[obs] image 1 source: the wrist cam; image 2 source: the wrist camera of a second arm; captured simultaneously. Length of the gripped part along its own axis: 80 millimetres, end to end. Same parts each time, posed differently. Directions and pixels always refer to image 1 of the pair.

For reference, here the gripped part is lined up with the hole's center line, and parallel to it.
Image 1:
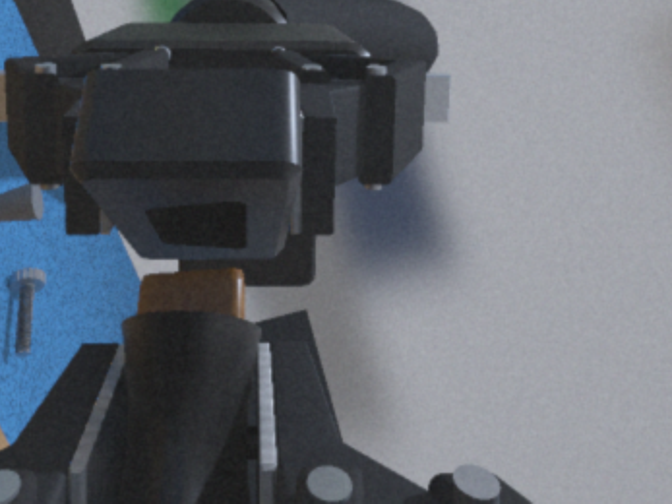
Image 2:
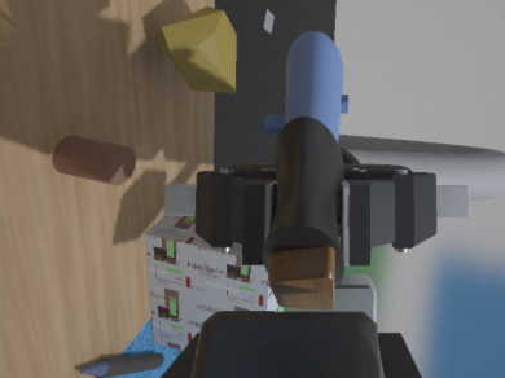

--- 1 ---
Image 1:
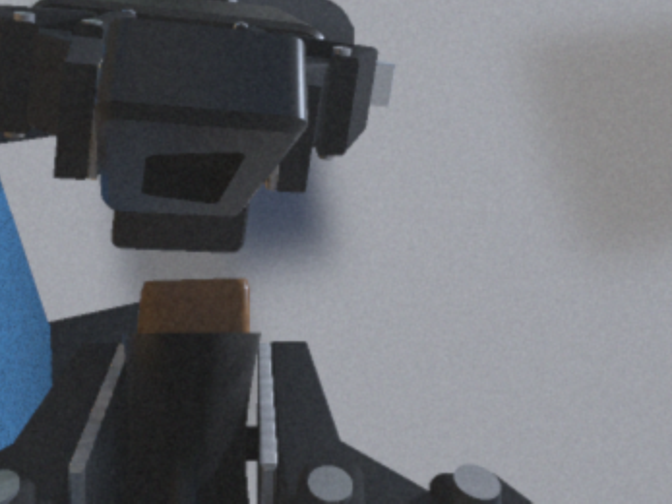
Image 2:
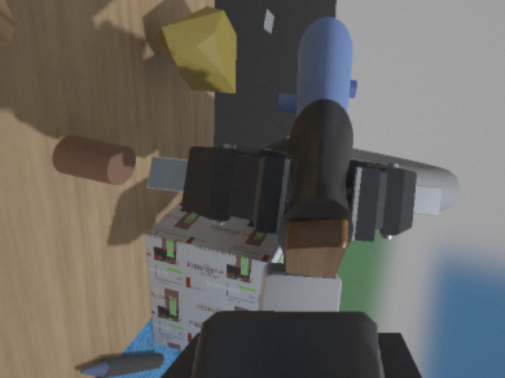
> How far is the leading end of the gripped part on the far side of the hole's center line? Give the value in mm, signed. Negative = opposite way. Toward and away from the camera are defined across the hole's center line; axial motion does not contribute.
-4.0
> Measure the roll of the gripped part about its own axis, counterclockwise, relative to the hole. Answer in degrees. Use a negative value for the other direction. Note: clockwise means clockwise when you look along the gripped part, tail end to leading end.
6
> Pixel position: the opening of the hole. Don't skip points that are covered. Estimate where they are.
[187, 179]
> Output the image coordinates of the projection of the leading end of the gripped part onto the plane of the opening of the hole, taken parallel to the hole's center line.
[200, 173]

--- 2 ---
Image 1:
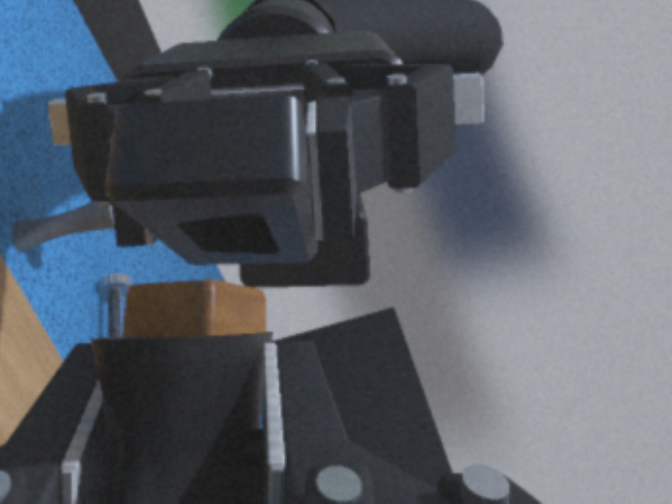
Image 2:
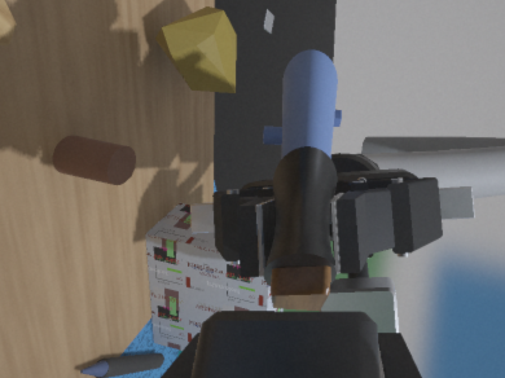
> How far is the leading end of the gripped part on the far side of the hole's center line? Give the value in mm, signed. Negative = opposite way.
-14.1
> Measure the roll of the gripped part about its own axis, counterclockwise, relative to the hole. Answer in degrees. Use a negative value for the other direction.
6
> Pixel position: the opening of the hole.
[231, 237]
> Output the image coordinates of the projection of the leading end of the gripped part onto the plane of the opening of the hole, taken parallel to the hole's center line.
[202, 218]

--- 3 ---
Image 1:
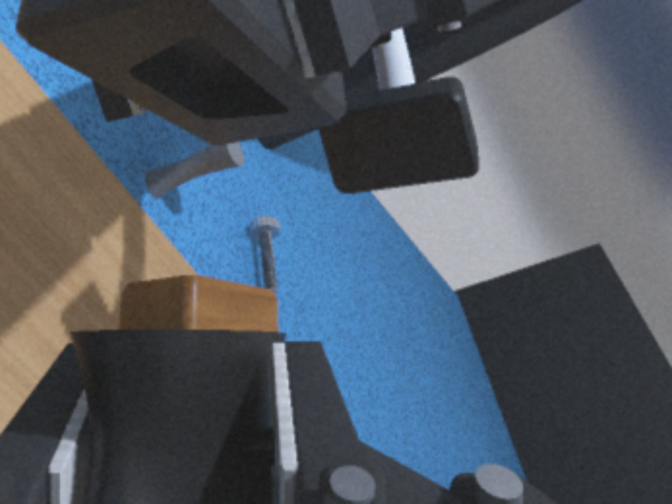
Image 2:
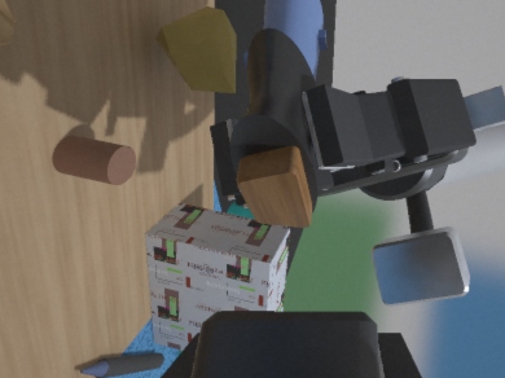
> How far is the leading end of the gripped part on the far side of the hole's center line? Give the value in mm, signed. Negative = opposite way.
13.8
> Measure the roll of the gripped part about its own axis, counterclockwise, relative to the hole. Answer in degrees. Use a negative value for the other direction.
-3
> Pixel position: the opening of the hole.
[209, 88]
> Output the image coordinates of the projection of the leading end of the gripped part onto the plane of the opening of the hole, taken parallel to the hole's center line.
[203, 118]
